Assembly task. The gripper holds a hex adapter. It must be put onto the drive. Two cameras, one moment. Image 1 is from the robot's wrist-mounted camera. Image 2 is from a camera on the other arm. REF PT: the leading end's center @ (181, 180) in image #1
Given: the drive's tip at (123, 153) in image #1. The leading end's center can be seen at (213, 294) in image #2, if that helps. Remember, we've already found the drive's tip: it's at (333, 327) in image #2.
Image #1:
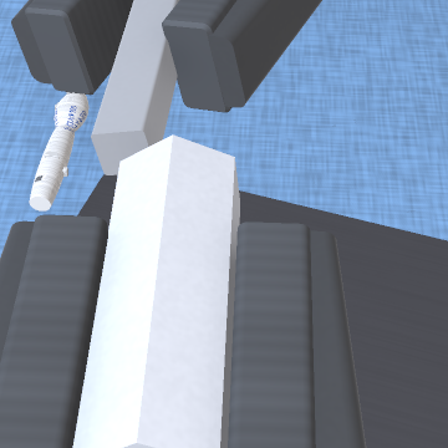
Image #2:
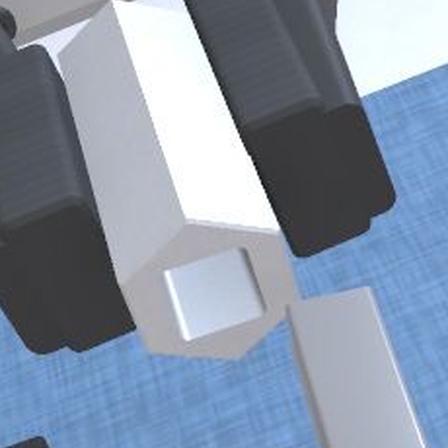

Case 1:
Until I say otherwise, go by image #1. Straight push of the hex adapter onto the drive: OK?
Not yet. Swing the hex adapter's rear end 4 deg left, pivoting on its leading end. Roll it 6 deg counterclockwise, as seen from its rear end. Move the hex adapter 7.0 mm left and 3.5 mm to the far side. Then slide it straight on.
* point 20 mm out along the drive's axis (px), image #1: (88, 285)
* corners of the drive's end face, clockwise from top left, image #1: (89, 134), (143, 130), (156, 171), (104, 175)
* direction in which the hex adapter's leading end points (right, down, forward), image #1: [0.04, -0.69, 0.72]
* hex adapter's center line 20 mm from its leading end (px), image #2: (166, 156)
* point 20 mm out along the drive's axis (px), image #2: (282, 169)
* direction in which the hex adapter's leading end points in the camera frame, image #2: [0.35, 0.62, -0.70]
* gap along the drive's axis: 5.9 mm
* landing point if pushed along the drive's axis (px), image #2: (226, 346)
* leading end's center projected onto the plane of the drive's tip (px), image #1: (188, 145)
